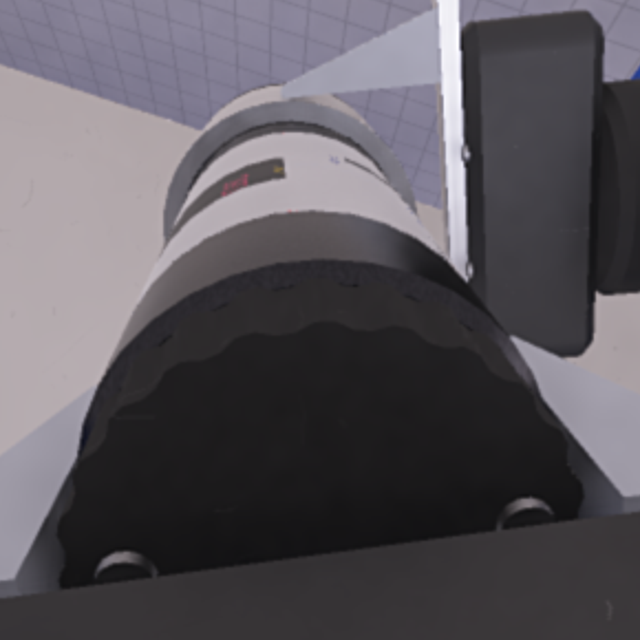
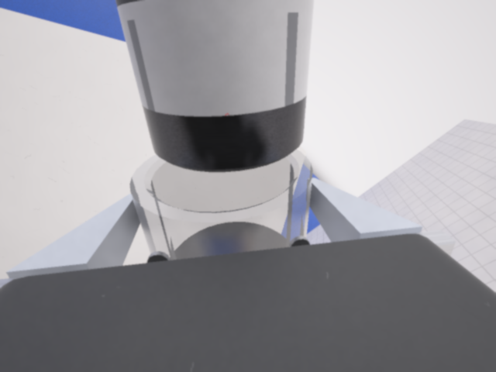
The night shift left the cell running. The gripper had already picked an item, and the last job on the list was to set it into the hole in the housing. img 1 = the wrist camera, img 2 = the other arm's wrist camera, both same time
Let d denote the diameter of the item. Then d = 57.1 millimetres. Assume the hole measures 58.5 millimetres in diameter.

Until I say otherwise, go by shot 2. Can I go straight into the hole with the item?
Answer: Not yet. Shift the item 3.5 mm left. Then guide it straight in.
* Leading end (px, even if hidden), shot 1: [292, 232]
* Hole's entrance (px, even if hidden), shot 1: [292, 233]
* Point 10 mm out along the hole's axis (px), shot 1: [293, 243]
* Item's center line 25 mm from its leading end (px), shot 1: [296, 259]
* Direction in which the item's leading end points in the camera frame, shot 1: [-0.11, -0.39, 0.91]
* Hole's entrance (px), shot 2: [223, 166]
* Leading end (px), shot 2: [229, 139]
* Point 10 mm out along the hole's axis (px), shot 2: [220, 143]
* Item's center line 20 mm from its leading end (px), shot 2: [225, 86]
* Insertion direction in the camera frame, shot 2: [0.04, 0.87, 0.50]
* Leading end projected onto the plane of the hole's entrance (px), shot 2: [231, 165]
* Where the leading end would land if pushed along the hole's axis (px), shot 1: [292, 221]
